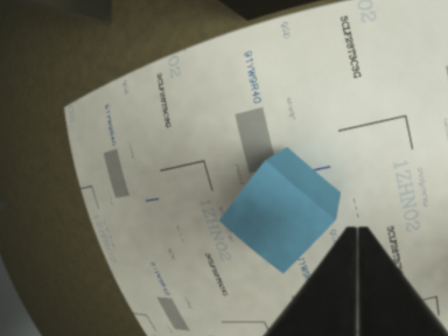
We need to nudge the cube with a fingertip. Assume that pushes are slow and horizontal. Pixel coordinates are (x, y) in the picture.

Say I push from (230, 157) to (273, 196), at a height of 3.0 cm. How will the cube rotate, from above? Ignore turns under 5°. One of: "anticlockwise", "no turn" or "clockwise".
no turn
